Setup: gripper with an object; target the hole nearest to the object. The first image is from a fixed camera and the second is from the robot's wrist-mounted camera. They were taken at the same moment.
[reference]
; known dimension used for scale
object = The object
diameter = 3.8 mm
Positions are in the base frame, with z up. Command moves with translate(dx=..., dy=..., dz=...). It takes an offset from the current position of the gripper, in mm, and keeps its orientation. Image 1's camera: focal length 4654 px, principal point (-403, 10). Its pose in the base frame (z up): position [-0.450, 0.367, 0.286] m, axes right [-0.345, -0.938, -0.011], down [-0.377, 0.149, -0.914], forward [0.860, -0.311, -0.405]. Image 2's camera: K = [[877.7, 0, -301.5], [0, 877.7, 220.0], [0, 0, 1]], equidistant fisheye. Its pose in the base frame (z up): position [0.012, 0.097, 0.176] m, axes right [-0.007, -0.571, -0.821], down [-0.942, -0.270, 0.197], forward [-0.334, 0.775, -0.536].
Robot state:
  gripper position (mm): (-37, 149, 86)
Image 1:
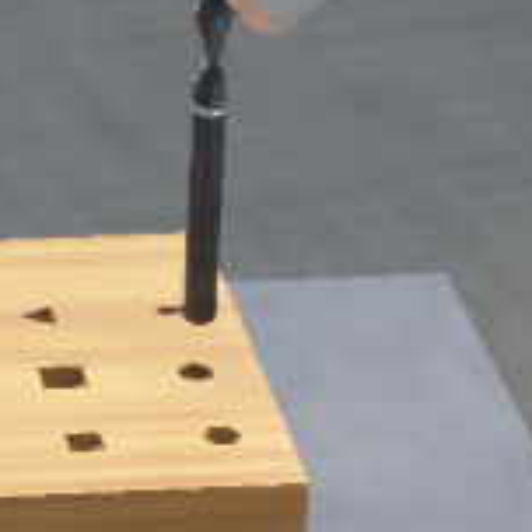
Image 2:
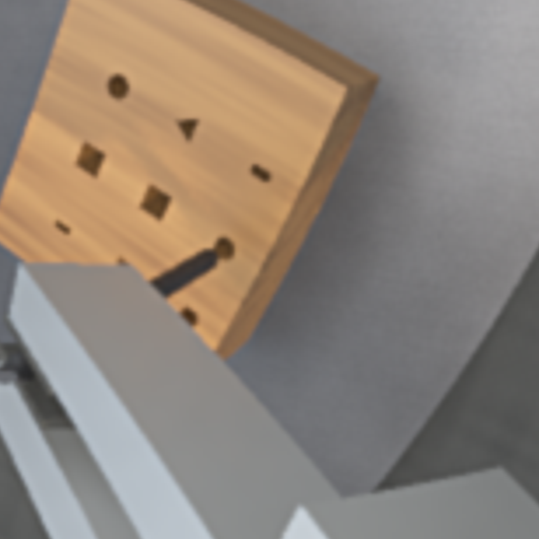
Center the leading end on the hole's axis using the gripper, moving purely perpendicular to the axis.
translate(dx=0, dy=0, dz=0)
